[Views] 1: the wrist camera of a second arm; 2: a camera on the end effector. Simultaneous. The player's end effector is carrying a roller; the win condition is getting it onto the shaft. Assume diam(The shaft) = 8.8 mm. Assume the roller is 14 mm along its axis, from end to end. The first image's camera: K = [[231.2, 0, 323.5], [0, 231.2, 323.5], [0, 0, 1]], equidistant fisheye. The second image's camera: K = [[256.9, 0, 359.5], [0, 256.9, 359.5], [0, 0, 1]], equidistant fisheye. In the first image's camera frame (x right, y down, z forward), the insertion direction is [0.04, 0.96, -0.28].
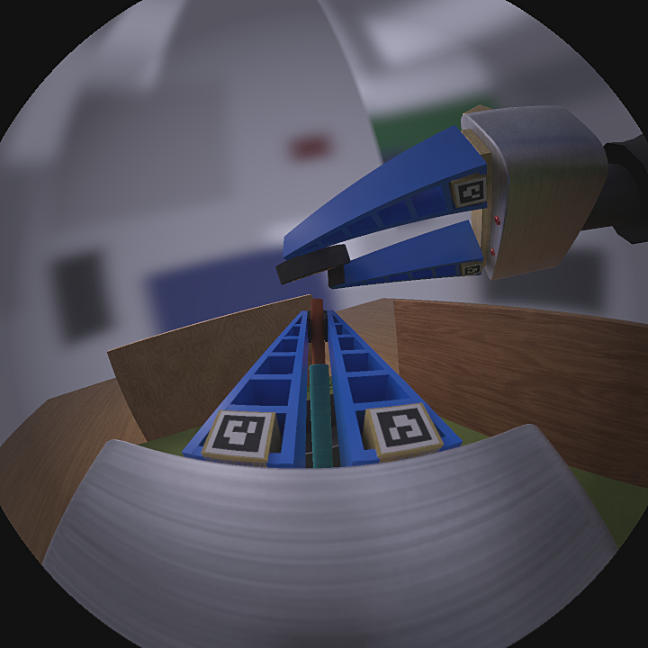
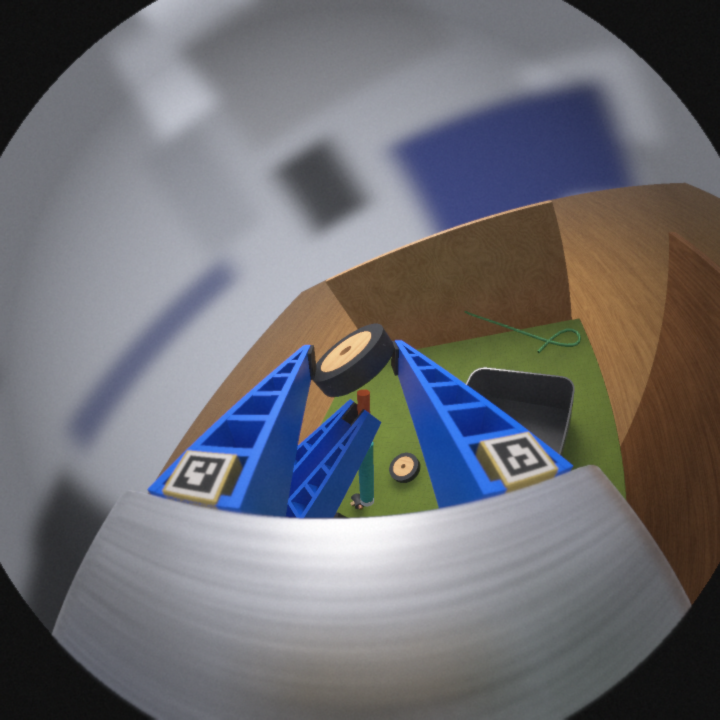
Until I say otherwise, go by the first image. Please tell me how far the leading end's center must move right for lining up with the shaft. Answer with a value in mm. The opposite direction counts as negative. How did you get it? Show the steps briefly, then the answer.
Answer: Leading end at [316, 273], shaft at [316, 300]
Gap along the axis ≈ 20.2 mm
Pushed straight on, it lands at [316, 298]
Its miss has a component of 0.1 px right
Scale that way ≈ 1.41 px/mm
Offset = 0.1 / 1.41 = 0.1 mm
Final answer: -0.1
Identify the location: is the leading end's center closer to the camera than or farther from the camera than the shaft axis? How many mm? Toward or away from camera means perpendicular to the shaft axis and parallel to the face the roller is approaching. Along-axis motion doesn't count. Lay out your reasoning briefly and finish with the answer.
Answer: The first image: leading end at [316, 273], shaft at [316, 300]
The second image: leading end at [357, 367], shaft at [363, 392]
Let g be the gap along the axis, d the offset away from the first image's camera, and s the offset to the right in the first image
s ≈ 0.0 mm
In the first image it looks 20.0 mm out along the axis: 0.93 g - 0.38 d = 20.0
In the second image it looks -2.9 mm across the axis (right is positive): 0.81 d + 0.58 s = -2.9
Solving: g = 20.0 mm, d = -3.6 mm
Final answer: 3.6 mm closer
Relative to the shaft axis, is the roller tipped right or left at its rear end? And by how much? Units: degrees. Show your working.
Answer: Leading end at [316, 273]
10 mm back along its center line: [311, 260]
If it were straight, that would be at [315, 261]
The difference has a component of 3.8 px left
At about 1.35 px/mm, that's 3.8 / 1.35 = 2.8 mm
Its rear end leans asin(2.8 / 10) = 16° that way, so its leading end points right
Final answer: 16° left
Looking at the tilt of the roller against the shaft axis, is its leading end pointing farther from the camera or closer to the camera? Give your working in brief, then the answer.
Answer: Leading end at [316, 273]
10 mm back along its center line: [311, 260]
If it were straight, that would be at [315, 261]
The difference has a component of 3.1 px closer to the camera
At about 0.7 px/mm, that's 3.1 / 0.7 = 4.4 mm
Its rear end leans asin(4.4 / 10) = 26° that way, so its leading end points farther from the camera
Final answer: farther
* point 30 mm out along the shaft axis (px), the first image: [315, 264]
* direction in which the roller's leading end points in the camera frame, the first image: [0.31, 0.93, 0.20]
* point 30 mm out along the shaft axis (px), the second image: [361, 351]
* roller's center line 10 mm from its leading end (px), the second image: [348, 355]
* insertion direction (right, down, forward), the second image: [0.04, 0.91, 0.40]
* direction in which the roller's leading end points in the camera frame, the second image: [0.56, 0.74, 0.37]
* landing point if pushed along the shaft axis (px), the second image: [359, 394]
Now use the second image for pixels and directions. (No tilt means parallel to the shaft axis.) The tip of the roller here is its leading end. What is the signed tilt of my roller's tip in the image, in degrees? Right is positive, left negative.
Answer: 32°
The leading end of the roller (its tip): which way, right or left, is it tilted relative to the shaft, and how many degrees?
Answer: Right, 32°
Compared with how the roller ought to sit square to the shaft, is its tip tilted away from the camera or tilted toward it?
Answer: Away from the camera
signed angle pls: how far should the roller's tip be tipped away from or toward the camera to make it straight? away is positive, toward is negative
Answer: -2°
